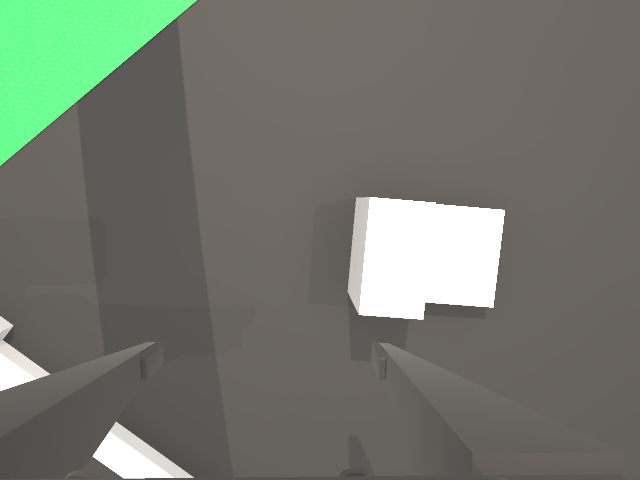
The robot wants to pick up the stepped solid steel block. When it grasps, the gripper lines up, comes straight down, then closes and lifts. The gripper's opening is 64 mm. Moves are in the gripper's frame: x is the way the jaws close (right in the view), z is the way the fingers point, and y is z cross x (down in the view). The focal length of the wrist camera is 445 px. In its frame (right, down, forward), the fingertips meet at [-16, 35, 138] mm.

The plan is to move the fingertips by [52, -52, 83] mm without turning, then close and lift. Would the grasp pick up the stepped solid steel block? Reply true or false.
false

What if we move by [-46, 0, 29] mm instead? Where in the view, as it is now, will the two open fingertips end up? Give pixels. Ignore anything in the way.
[63, 324] and [238, 324]

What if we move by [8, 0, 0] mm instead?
[190, 351] and [397, 351]

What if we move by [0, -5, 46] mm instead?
[197, 302] and [353, 303]

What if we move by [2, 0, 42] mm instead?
[202, 315] and [361, 316]
